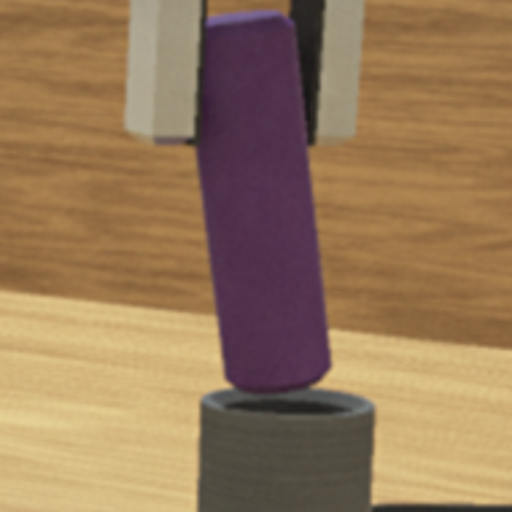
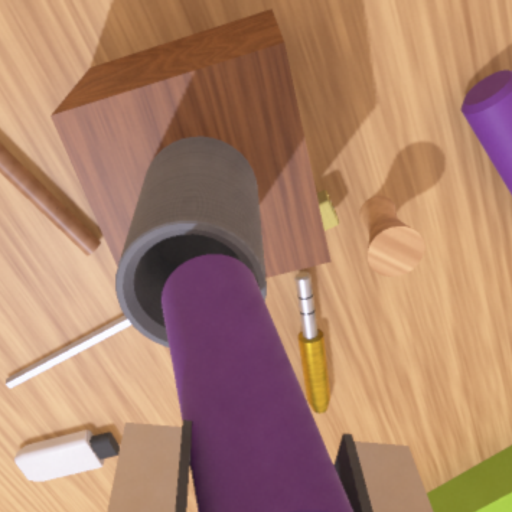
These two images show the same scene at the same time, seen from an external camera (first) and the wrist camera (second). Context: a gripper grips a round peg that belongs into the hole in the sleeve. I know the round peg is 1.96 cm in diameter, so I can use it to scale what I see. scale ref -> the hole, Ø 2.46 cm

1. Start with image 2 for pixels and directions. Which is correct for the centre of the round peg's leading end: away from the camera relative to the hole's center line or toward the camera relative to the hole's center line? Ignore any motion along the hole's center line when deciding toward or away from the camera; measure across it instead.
Toward

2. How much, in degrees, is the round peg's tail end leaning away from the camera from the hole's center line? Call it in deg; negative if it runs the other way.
0

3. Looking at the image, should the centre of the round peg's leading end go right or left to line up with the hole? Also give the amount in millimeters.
3.7 mm left

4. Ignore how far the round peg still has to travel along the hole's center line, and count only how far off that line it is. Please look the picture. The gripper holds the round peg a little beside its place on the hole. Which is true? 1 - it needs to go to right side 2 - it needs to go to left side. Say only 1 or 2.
2

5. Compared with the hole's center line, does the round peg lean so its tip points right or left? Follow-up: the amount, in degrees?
10 degrees left

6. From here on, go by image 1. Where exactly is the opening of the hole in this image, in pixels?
(288, 400)

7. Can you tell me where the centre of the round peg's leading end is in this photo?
(279, 382)

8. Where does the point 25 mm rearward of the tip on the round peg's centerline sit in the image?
(263, 246)

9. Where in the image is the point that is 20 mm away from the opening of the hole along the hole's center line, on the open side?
(292, 290)

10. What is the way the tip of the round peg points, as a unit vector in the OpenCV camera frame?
[0.11, 0.95, 0.29]

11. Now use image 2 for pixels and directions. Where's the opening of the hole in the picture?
(190, 291)

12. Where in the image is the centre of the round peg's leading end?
(208, 292)

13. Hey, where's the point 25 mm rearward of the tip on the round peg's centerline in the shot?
(231, 369)

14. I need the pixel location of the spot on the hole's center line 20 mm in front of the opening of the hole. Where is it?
(185, 347)

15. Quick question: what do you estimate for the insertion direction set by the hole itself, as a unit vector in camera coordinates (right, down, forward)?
[0.01, -0.59, 0.81]

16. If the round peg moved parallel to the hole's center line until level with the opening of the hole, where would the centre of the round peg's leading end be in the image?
(209, 282)

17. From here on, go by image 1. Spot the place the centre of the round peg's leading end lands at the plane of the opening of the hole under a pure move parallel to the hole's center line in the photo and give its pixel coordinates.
(278, 404)
